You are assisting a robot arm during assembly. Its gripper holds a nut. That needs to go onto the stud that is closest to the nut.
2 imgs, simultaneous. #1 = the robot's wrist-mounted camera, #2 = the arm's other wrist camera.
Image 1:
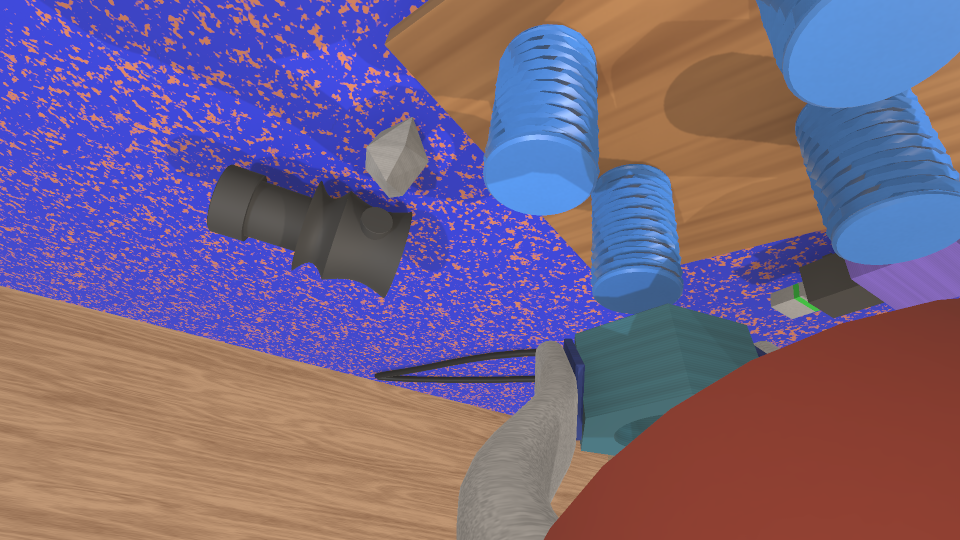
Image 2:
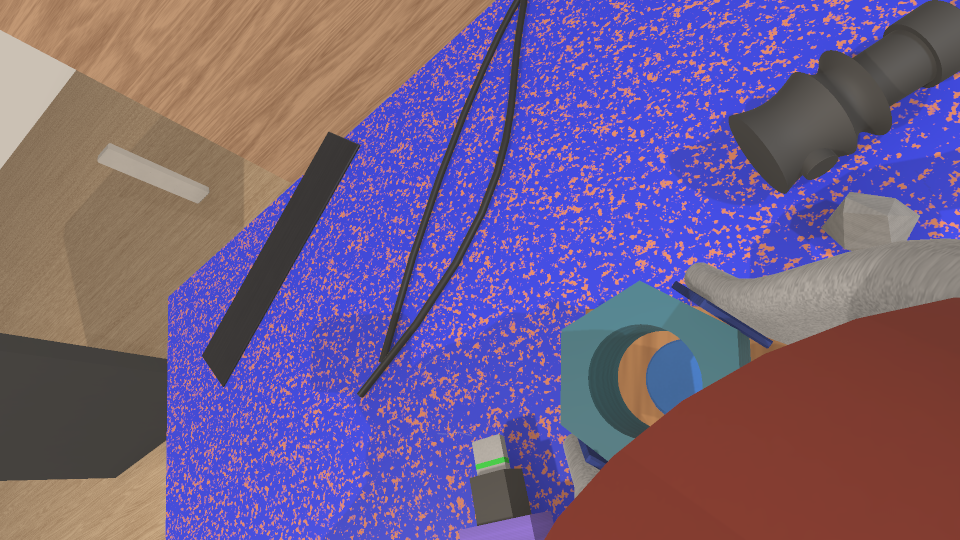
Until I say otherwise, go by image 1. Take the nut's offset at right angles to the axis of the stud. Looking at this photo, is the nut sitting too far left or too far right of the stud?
It's sitting too far right.
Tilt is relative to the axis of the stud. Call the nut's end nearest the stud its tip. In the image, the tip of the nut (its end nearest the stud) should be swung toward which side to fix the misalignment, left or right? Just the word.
right
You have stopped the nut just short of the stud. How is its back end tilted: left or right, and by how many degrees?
Right, 7.6°
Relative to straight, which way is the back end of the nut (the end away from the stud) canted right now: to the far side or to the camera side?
Camera side
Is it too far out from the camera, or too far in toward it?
Too far out from the camera, 1.2 mm.
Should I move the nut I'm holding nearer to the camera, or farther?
I should move it nearer.
